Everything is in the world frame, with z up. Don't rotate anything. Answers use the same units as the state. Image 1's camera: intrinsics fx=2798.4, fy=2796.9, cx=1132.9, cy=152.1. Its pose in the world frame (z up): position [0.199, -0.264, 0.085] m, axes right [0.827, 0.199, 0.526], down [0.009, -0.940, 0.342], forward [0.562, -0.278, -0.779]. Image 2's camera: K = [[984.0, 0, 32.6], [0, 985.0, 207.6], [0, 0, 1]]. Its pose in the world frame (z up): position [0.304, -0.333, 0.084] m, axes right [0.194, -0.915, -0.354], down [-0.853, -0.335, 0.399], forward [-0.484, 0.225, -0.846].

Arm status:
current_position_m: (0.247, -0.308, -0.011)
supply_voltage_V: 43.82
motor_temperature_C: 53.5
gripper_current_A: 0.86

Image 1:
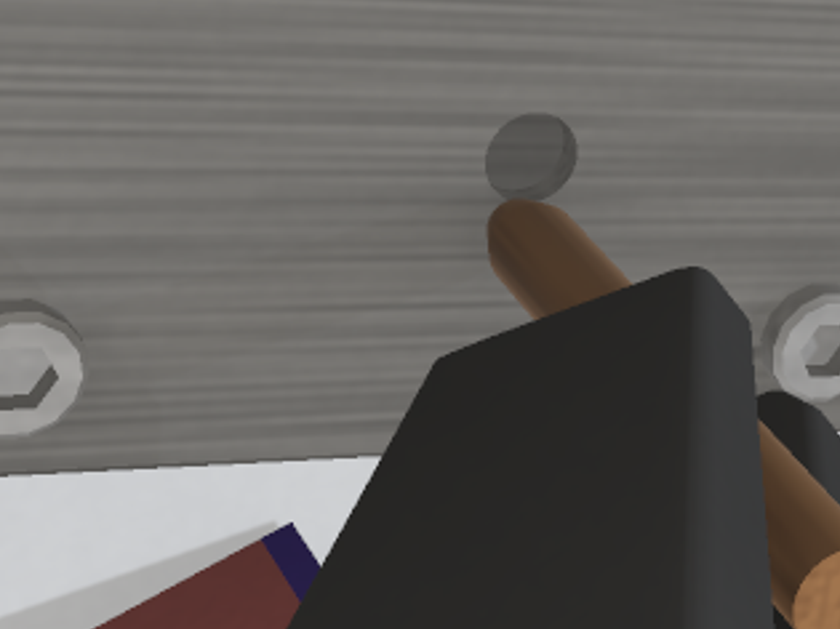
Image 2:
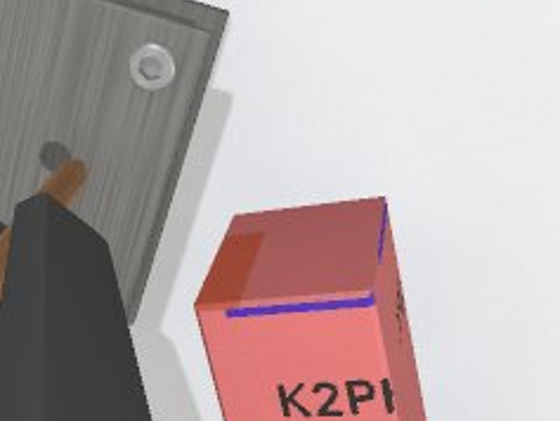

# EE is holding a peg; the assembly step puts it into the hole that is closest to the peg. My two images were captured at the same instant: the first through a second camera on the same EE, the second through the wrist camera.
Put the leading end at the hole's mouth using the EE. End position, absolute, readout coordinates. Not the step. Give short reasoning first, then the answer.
Now at (0.247, -0.308, -0.011)
Move by (0.000, 0.003, 0.000)
x: 0.247 + 0.000 = 0.247
y: -0.308 + 0.003 = -0.305
z: -0.011 + 0.000 = -0.011
Final answer: (0.247, -0.305, -0.011)
